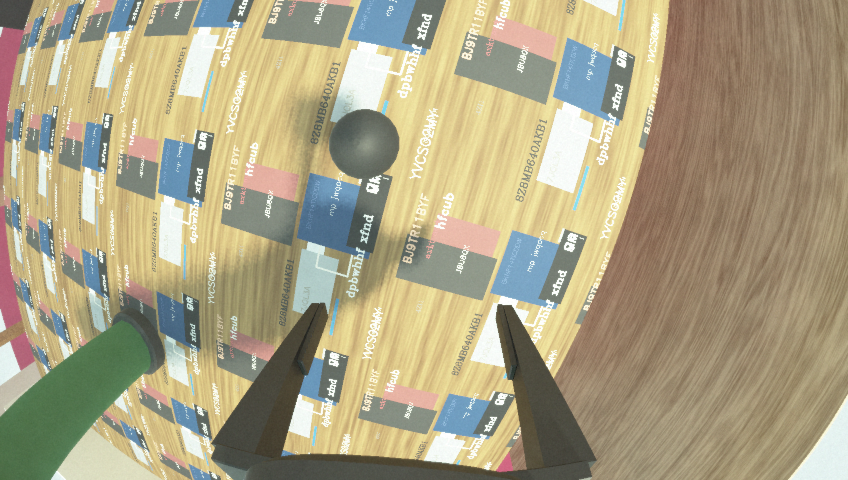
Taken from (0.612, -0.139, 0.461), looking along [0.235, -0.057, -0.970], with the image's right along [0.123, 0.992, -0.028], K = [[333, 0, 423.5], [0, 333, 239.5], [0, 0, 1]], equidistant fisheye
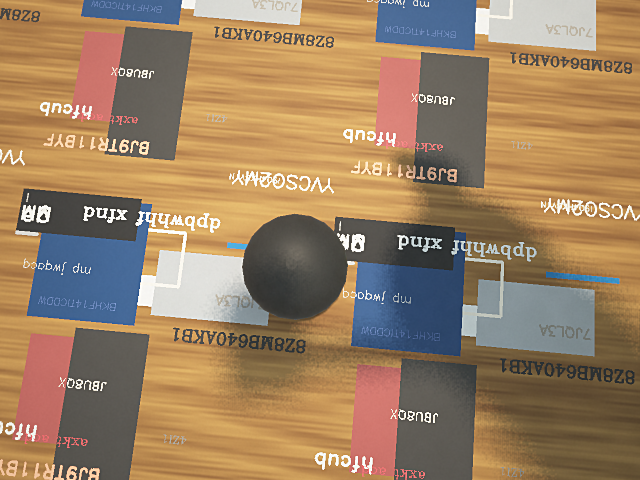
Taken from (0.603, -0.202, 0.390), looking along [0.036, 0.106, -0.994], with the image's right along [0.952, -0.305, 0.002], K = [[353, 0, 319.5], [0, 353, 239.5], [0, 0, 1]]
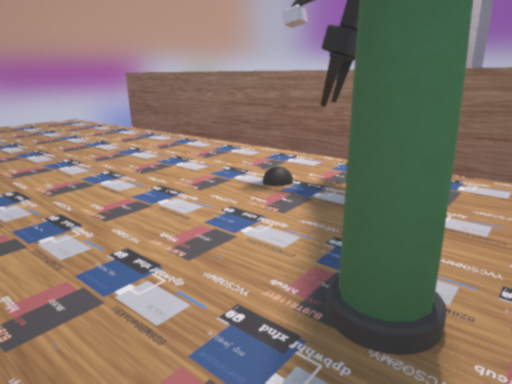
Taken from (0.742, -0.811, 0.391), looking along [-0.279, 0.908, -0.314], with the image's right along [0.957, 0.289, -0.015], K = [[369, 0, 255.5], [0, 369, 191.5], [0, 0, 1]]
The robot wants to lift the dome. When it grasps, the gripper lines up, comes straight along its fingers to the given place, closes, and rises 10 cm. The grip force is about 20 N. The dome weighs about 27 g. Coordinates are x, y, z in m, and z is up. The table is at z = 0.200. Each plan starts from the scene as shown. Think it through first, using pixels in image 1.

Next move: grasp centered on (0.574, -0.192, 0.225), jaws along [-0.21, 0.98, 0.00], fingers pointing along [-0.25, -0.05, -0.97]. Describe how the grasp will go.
Open fingertips: (308, 135) and (400, 97)
Their height above the table: 0.025 m
Way in: clear.
Between the pads: nothing. They close 0.001 m to the side of it.
Answer: The fingers miss it, and close on air.

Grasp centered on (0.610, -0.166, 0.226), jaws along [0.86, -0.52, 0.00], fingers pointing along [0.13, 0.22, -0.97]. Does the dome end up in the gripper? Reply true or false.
Open fingertips: (375, 208) and (416, 114)
Their height above the table: 0.026 m
Way in: clear.
Between the pads: nothing. They close 0.011 m to the side of it.
Answer: false
